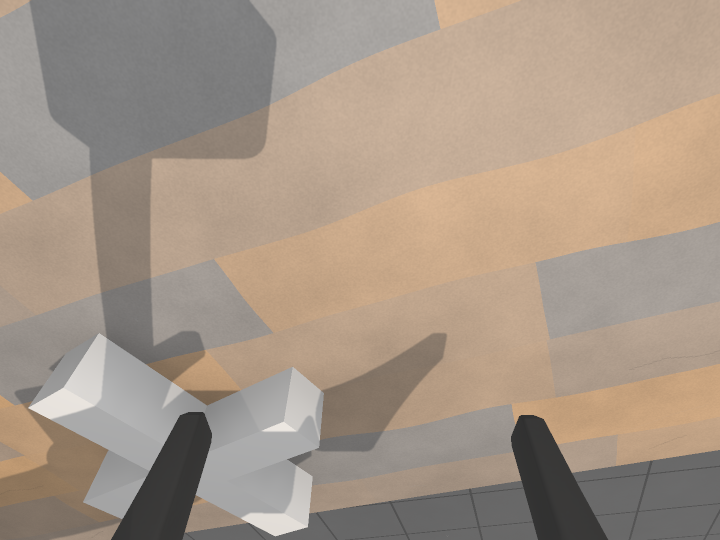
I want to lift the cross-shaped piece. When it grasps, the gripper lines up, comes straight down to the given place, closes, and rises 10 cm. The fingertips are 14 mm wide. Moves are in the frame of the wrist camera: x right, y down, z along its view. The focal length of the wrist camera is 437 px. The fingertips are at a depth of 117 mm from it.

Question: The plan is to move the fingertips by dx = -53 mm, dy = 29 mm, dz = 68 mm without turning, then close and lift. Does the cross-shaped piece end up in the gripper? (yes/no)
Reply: yes

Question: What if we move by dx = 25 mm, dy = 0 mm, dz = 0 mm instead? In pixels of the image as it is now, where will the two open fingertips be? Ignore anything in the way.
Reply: (301, 423) and (608, 427)

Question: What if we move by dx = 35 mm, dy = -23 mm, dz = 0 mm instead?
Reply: (339, 336) and (646, 339)

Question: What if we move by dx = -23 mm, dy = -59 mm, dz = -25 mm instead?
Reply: (59, 184) and (446, 187)

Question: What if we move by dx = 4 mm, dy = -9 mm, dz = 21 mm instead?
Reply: (245, 373) and (504, 375)

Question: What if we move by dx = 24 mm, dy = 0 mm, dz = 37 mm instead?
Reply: (312, 387) and (546, 389)

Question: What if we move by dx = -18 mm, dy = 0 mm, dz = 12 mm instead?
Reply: (161, 409) and (437, 411)
